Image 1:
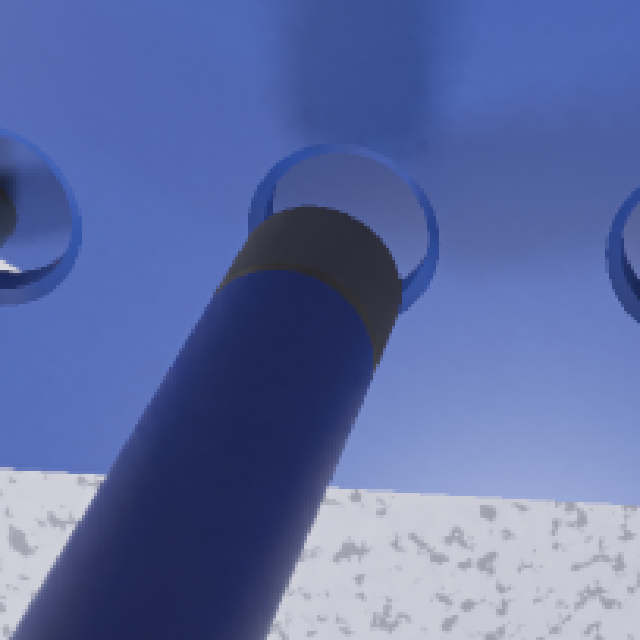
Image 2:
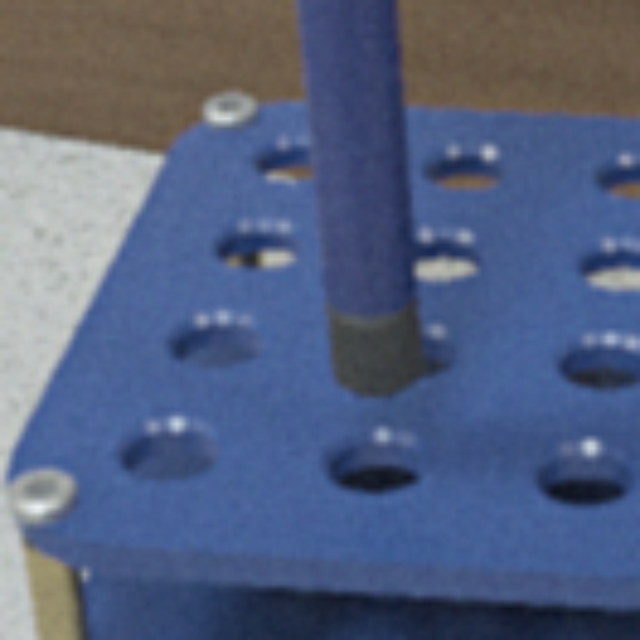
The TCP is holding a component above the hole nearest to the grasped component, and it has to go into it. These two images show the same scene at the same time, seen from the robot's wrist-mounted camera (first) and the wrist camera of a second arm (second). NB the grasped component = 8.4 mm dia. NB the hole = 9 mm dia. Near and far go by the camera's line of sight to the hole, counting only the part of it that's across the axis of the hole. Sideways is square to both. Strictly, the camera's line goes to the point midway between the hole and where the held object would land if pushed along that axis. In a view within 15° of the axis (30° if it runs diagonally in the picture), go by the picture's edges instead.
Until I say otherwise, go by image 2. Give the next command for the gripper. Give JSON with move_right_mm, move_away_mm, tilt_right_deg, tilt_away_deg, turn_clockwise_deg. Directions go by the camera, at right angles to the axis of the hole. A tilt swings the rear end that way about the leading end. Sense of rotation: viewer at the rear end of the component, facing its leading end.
{"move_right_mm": -0.5, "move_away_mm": -0.9, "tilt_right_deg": 1, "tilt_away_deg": 0, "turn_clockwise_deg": 0}
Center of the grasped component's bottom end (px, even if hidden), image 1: (323, 278)
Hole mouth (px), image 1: (343, 237)
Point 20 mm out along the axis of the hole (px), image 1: (274, 390)
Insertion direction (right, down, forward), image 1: [0.03, -0.53, 0.85]
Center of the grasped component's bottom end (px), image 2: (378, 379)
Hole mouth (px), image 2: (377, 461)
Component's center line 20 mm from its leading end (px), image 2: (362, 187)
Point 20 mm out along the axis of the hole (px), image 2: (366, 276)
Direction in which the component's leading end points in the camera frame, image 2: [0.01, 0.83, 0.56]
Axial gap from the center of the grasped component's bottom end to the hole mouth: 8.5 mm
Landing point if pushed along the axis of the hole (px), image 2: (382, 455)
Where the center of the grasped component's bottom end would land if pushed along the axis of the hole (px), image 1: (349, 219)
